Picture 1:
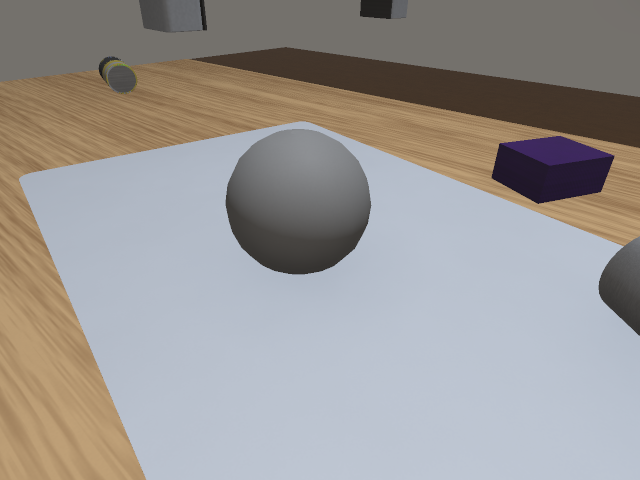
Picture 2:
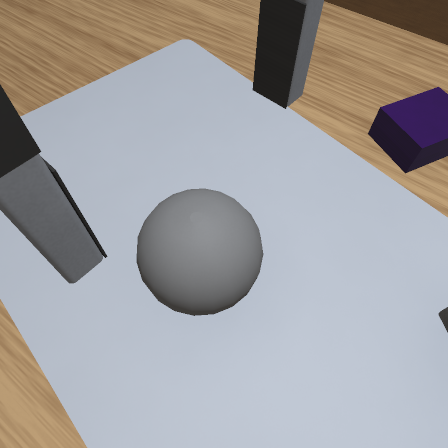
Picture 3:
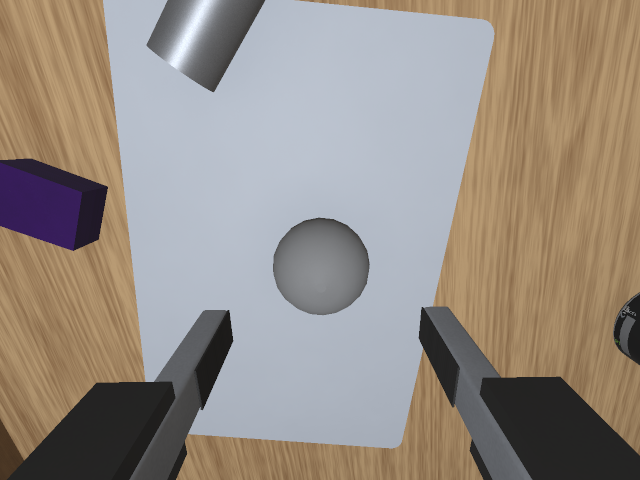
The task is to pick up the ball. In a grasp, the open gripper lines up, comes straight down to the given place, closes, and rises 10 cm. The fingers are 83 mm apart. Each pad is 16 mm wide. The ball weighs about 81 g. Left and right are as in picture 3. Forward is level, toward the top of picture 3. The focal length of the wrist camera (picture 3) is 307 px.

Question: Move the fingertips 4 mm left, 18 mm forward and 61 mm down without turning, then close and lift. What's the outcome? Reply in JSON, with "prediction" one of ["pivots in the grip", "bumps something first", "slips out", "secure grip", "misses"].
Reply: {"prediction": "slips out"}

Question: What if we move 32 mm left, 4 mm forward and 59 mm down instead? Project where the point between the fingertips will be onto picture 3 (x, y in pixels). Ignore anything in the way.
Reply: (272, 264)

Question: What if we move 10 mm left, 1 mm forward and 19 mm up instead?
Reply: (300, 350)
